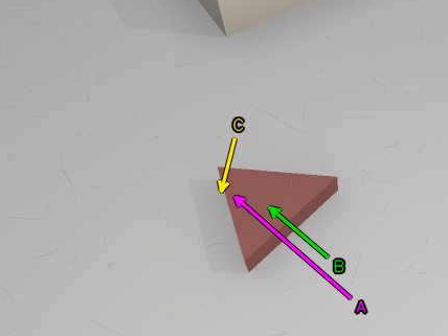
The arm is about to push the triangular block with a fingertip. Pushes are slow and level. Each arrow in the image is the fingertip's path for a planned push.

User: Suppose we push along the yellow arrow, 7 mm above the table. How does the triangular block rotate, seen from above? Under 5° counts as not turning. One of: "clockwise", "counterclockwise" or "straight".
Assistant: counterclockwise
